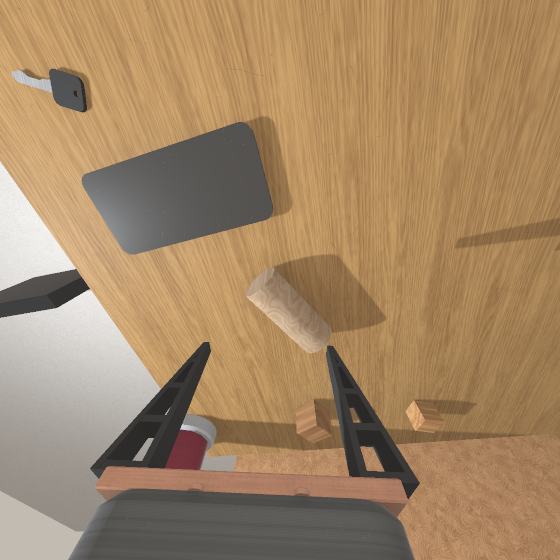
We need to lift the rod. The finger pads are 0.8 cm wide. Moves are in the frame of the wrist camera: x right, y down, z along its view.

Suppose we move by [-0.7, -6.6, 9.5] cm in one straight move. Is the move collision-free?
No

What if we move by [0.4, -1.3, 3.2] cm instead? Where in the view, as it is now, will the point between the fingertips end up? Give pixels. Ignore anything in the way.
[274, 319]

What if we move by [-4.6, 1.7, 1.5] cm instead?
[207, 364]
